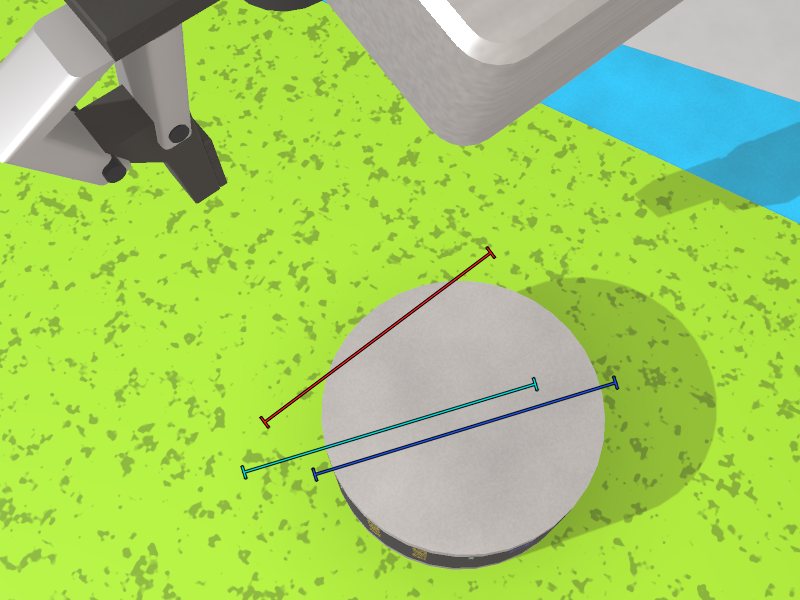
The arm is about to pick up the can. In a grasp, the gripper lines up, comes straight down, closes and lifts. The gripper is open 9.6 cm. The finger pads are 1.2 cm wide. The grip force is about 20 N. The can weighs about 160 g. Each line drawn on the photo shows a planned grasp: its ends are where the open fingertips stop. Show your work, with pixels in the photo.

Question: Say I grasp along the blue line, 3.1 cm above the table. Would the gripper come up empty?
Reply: Open fingertips: (314, 474) and (615, 382)
Way in: clear.
The fingers overlap it by 0.4 cm from their tips.
Width at the pads: 8.4 cm
Once gripped, the pads press on it head-on.
Weight: about 160 g
Center of mass: (459, 424), 0.5 cm horizontally from the middle of where it's gripped
The pads can hold that.
Answer: No
